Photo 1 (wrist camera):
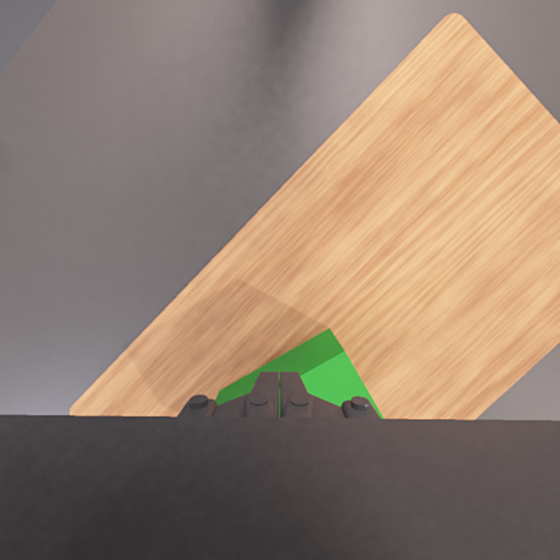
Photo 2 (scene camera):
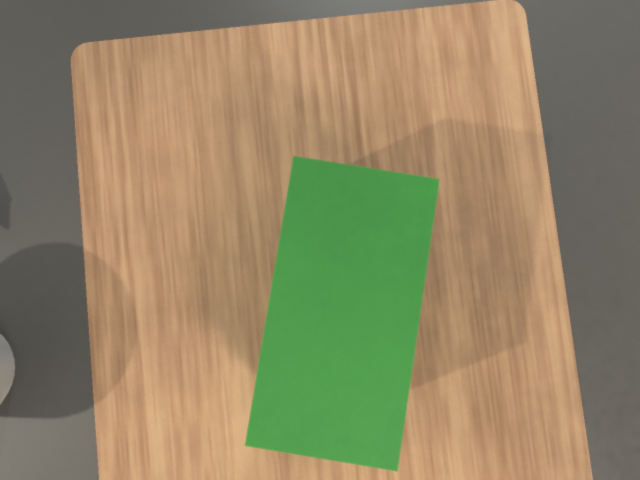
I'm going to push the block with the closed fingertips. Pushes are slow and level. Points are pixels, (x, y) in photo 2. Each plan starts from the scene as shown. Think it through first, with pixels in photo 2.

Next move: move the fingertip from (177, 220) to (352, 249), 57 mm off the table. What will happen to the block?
Center of mass: (339, 300)
Looking along the push, its line passes 25 mm left of the center of mass.
Pushing on the left turns it clockwise.
Answer: It slides, and turns clockwise by about 30° (seen from above).

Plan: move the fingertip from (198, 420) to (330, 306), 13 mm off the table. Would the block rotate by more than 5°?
Center of mass: (339, 300)
Looking along the push, its line passes 1 mm right of the center of mass.
The fingertip meets that side 50° from head-on, so it slides along it, and the force ends up right of the center of mass.
That turns it counterclockwise.
Answer: Yes.
